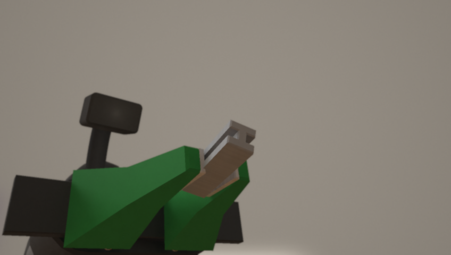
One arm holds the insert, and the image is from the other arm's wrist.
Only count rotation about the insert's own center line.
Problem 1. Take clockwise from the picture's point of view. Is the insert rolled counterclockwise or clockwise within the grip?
Clockwise

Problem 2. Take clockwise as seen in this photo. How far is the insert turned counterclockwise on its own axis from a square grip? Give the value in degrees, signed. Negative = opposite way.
-16
